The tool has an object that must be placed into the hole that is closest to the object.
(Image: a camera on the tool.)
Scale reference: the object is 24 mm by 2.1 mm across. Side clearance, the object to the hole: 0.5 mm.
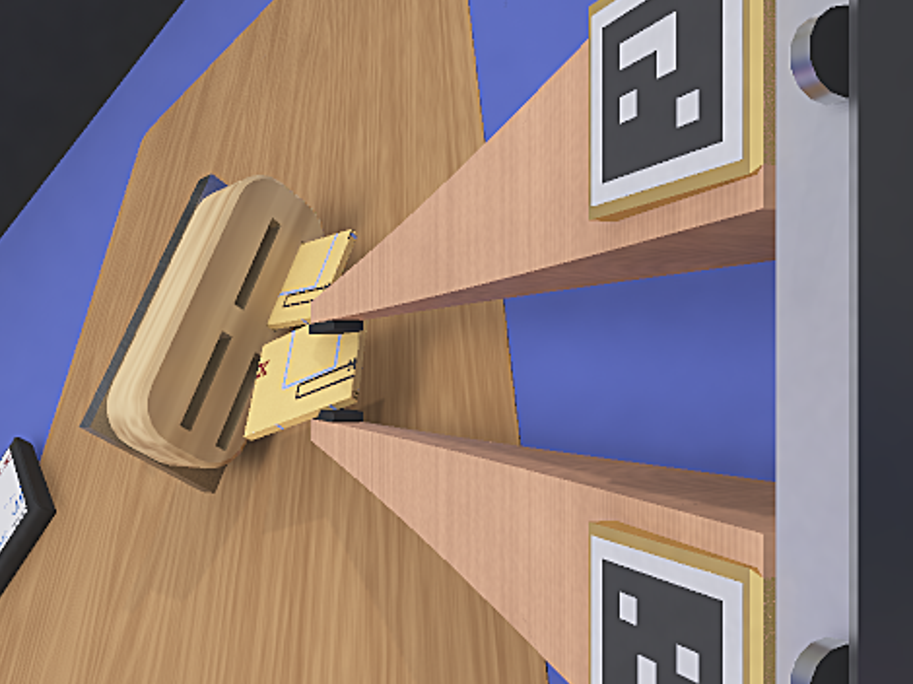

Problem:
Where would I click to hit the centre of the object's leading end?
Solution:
(256, 392)
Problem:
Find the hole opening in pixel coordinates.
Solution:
(240, 400)
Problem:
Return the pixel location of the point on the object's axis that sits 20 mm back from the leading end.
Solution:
(318, 365)
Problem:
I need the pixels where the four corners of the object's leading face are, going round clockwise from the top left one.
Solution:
(262, 346), (269, 350), (250, 440), (243, 436)
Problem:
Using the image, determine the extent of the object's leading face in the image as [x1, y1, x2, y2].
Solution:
[243, 346, 269, 440]
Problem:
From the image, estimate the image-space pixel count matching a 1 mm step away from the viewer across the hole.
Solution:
3.5
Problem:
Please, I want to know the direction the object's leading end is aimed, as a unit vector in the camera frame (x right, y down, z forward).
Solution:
[-0.65, 0.29, 0.70]
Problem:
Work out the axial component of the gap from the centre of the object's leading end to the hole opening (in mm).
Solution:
11
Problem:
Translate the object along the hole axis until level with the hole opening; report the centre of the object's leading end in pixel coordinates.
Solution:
(231, 393)
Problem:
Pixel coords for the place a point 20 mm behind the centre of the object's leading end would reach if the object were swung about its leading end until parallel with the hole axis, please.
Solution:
(310, 388)
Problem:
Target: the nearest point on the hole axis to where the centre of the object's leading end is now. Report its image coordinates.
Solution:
(265, 399)
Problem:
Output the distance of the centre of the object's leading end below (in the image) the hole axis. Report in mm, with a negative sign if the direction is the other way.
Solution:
-2
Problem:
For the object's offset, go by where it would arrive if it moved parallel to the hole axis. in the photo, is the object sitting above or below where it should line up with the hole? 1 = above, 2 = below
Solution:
1
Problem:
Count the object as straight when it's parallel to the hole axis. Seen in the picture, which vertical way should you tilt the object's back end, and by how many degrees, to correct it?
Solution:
Down, 13.6°
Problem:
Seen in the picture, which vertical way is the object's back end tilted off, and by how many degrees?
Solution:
Up, 13.6°
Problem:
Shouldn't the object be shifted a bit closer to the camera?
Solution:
No
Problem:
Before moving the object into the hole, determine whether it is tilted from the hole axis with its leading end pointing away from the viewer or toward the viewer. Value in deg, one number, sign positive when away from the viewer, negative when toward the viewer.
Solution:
-9.3
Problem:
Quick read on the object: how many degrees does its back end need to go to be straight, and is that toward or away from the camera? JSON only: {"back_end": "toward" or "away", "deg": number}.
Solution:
{"back_end": "toward", "deg": 9.3}
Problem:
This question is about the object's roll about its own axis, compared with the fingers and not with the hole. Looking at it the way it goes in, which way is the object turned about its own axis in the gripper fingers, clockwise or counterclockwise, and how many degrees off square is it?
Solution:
28.7° clockwise
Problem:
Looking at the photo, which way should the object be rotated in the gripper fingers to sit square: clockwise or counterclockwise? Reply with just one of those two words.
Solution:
counterclockwise
